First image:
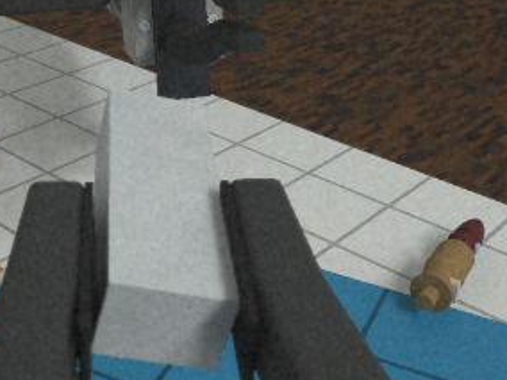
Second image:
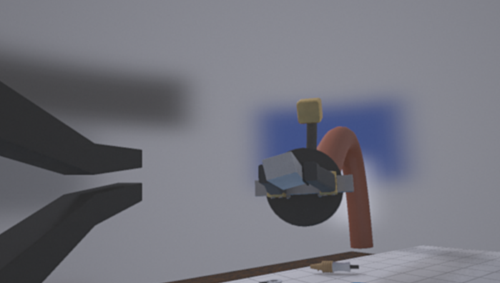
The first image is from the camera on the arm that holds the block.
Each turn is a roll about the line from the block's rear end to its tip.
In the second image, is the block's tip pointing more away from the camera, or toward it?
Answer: Toward

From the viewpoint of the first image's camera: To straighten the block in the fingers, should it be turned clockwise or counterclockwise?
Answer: Counterclockwise
